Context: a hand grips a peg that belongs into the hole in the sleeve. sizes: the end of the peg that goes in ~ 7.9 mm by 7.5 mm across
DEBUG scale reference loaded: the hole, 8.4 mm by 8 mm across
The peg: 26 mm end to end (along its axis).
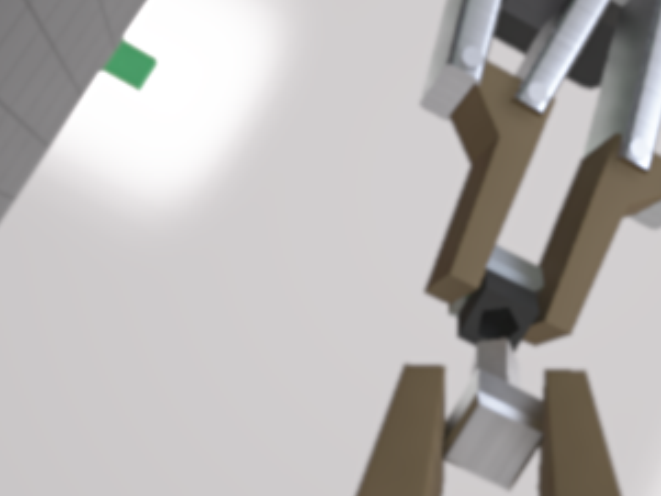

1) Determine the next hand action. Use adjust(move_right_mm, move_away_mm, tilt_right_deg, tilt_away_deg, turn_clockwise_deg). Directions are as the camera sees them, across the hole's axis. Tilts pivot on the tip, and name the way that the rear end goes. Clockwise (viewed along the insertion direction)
adjust(1.0, 6.2, 2, 1, 0)

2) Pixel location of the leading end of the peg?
x=494, y=359

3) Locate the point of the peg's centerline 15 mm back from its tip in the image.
x=494, y=405

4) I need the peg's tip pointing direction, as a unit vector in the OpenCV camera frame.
[-0.02, -0.28, 0.96]

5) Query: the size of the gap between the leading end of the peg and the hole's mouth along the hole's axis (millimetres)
25.5

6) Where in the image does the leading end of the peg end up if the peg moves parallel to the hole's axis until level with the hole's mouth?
x=490, y=296
